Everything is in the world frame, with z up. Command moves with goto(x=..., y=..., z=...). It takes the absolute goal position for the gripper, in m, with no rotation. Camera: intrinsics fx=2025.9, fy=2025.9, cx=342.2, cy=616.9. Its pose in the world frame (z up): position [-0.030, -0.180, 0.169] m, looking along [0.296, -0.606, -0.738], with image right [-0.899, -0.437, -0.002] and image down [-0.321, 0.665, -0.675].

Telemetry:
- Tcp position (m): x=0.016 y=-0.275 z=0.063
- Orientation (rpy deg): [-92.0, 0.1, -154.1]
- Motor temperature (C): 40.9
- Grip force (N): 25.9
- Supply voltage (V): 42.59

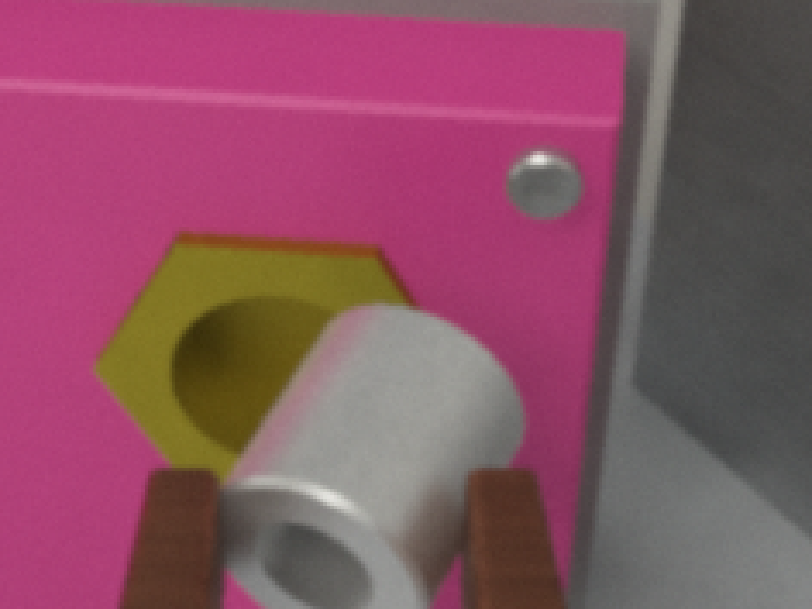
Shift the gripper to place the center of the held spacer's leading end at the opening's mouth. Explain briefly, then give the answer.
Now at x=0.016 y=-0.275 z=0.063
Move by x=0.017 y=-0.008 z=-0.012
x: 0.016 + 0.017 = 0.033
y: -0.275 - 0.008 = -0.283
z: 0.063 - 0.012 = 0.051
Final answer: goto(x=0.033, y=-0.283, z=0.051)
